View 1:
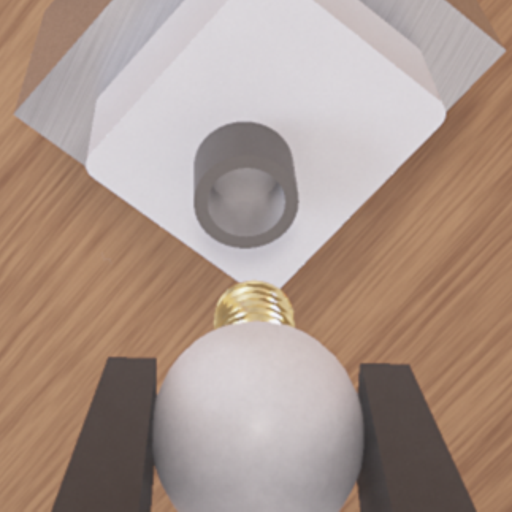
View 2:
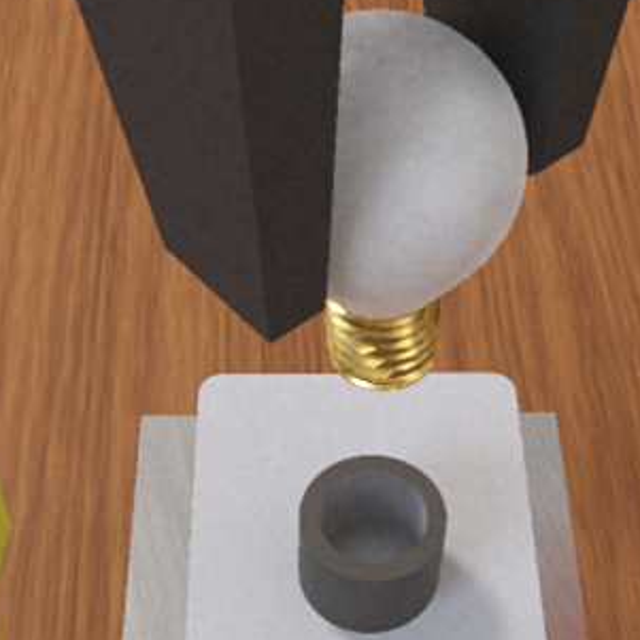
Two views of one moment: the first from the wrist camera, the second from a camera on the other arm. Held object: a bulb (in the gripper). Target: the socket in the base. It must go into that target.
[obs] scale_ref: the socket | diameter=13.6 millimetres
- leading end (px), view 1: (253, 313)
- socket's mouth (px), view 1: (246, 202)
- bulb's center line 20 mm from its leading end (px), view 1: (256, 394)
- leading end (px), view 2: (383, 351)
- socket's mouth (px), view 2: (373, 515)
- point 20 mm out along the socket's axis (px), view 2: (380, 420)
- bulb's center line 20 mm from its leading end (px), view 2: (381, 218)
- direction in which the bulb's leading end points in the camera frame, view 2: [-0.02, 0.67, 0.74]
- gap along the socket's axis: 32.4 mm
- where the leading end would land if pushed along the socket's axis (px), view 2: (371, 515)
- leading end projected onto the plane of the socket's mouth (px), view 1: (245, 202)

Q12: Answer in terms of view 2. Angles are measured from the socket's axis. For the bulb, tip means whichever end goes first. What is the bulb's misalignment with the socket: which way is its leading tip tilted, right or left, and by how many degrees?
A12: Right, 3.3 degrees

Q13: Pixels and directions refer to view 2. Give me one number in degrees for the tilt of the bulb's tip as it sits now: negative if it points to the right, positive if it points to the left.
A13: -3.3°

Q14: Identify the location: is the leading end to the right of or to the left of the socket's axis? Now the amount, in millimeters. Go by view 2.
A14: left, 0.2 mm

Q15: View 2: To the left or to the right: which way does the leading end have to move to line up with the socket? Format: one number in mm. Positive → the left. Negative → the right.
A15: -0.2

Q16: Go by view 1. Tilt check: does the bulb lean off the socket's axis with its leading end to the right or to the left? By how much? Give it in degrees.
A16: right, 1.4 degrees

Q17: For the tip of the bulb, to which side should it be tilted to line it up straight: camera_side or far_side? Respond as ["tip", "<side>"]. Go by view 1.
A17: ["tip", "camera_side"]

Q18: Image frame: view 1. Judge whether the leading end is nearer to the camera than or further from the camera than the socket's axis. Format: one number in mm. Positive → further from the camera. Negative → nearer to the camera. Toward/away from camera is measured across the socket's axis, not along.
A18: -0.1
